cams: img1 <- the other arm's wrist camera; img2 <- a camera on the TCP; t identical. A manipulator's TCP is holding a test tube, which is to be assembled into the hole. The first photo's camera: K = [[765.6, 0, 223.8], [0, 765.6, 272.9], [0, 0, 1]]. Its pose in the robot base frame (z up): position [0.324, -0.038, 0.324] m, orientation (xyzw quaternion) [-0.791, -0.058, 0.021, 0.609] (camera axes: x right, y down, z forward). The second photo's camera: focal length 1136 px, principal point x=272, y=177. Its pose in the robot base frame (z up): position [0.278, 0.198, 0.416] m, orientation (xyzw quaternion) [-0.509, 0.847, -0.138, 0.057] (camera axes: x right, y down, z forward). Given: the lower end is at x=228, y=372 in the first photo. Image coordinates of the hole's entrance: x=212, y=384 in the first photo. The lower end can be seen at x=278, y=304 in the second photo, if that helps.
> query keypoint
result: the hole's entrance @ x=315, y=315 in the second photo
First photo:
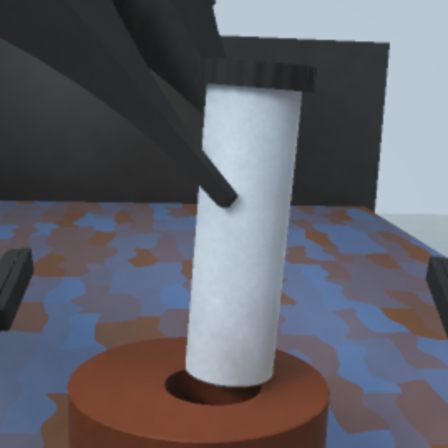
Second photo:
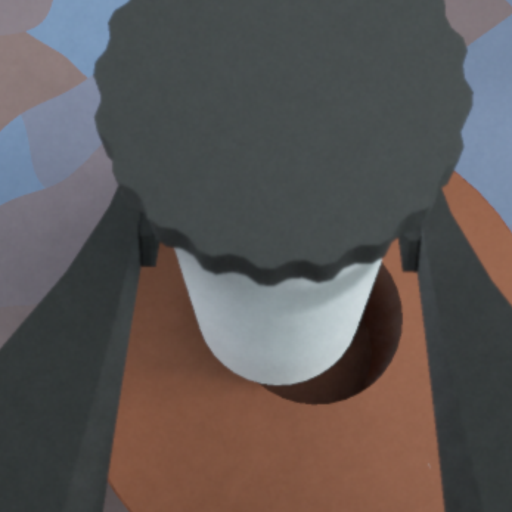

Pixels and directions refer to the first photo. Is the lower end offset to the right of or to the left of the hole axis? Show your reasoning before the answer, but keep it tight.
Lower end at x=228, y=372, hole at x=212, y=384
Gap along the axis ≈ 2.4 mm
Pushed straight in, it lands at x=228, y=379
Its miss has a component of 15.3 px right
Scale that way ≈ 3.37 px/mm
Offset = 15.3 / 3.37 = 4.5 mm
Answer: Right
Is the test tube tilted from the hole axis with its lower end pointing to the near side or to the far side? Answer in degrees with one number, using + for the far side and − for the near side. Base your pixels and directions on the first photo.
-1
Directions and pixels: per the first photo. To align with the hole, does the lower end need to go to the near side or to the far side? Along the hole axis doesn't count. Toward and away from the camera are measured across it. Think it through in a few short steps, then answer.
Lower end at x=228, y=372, hole at x=212, y=384
Gap along the axis ≈ 2.4 mm
Pushed straight in, it lands at x=228, y=379
Its miss has a component of 5.7 px to the far side
Scale that way ≈ 1.33 px/mm
Offset = 5.7 / 1.33 = 4.3 mm
Answer: Near side
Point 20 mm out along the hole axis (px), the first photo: x=215, y=320
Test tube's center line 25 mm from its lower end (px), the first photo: x=236, y=291
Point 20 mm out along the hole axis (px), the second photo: x=326, y=291
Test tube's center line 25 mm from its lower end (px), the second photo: x=279, y=266
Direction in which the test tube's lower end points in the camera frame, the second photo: [0.00, 0.32, 0.95]
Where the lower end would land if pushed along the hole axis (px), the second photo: x=277, y=306
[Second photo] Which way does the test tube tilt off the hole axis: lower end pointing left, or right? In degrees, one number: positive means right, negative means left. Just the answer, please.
+3
